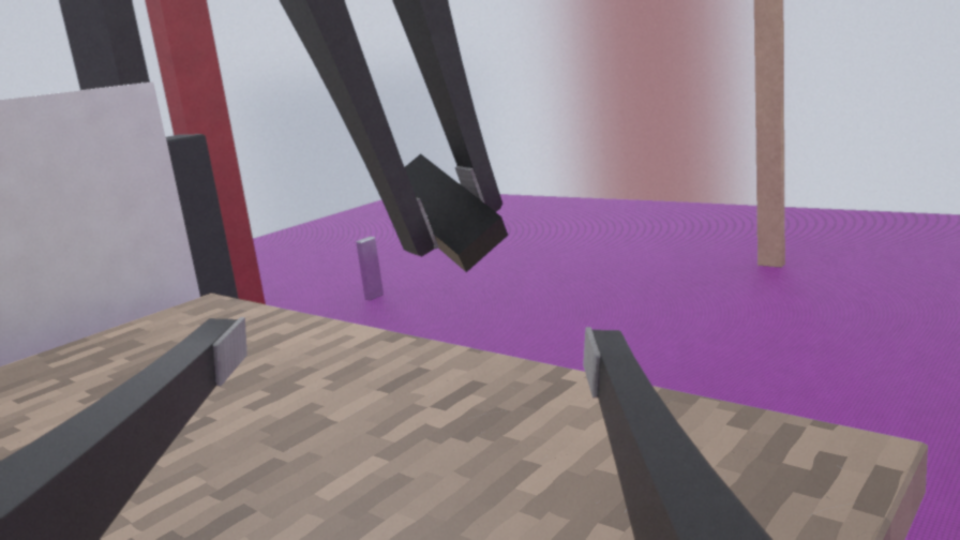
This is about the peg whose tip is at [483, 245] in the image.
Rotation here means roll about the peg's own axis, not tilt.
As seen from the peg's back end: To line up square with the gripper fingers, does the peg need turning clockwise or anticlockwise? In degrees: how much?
anticlockwise, 16°
